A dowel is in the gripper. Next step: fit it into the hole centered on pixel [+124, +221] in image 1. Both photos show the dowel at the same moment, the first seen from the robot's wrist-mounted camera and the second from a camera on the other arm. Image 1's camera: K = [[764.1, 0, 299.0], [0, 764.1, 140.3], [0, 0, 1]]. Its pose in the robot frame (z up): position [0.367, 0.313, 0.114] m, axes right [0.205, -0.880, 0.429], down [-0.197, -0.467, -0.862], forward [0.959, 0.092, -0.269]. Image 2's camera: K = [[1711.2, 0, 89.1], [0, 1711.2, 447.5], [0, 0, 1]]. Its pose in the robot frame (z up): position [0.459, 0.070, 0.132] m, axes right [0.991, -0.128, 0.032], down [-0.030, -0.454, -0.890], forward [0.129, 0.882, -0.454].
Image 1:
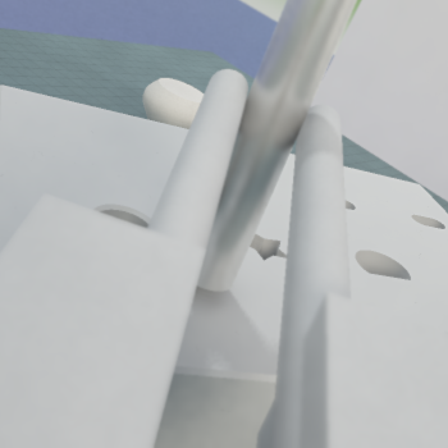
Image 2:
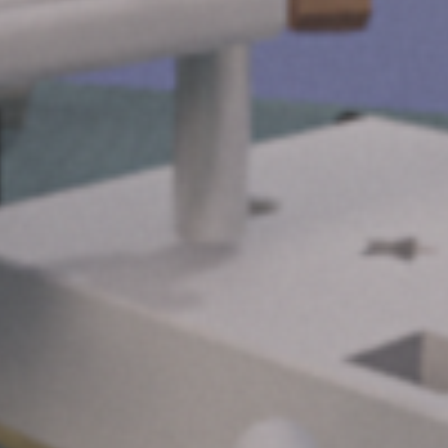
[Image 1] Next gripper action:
Move the dowel 21.2 mm left and 15.8 mm farther from the camera. Then slide it straight in.
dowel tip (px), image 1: (206, 274)
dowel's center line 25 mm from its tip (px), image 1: (248, 174)
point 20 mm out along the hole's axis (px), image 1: (151, 146)
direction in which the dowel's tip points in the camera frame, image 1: [-0.38, 0.88, 0.29]
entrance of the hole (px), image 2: (239, 204)
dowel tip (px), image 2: (209, 230)
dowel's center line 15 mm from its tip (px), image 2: (211, 141)
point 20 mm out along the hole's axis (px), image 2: (242, 93)
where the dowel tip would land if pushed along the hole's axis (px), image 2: (208, 247)
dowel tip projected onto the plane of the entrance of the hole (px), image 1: (202, 284)
